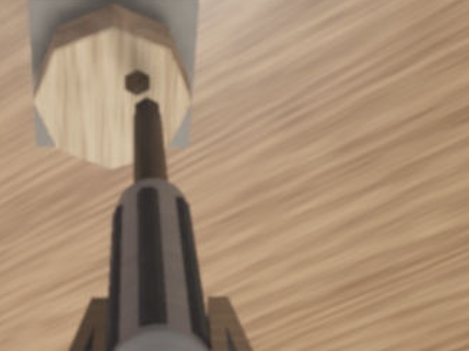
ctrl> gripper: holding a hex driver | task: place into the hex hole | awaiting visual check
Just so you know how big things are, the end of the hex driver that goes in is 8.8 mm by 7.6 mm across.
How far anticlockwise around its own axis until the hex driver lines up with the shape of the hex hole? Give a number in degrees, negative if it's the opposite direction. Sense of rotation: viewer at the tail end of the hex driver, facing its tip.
-2.5
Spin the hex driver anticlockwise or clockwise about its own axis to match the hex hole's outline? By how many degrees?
2.5° clockwise
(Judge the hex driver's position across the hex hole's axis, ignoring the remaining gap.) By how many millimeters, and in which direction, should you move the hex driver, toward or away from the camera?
5.0 mm toward the camera
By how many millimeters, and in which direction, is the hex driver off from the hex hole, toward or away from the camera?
5.0 mm away from the camera
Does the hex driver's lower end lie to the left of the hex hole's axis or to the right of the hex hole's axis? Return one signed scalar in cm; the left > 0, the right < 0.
-0.26
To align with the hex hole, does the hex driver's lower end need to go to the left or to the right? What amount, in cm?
0.26 cm left
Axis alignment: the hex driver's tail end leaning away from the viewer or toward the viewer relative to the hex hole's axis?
Toward
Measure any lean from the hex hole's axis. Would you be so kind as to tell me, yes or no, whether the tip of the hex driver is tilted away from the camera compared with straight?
Yes
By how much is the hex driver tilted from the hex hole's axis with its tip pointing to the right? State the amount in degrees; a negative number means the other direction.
0.1
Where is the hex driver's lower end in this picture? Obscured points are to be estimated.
[146, 109]
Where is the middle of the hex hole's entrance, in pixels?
[137, 82]
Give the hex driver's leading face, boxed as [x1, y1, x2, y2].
[136, 98, 157, 120]
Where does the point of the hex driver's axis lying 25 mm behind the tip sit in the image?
[148, 134]
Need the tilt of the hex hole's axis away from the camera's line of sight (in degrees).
26.9
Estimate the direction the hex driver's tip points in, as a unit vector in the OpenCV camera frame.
[0.06, -0.44, 0.90]
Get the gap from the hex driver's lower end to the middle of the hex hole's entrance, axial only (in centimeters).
0.90
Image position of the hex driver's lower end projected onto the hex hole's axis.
[137, 96]
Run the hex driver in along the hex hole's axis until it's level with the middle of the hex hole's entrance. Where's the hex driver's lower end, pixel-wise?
[146, 96]
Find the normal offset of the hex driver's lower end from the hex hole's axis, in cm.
0.56
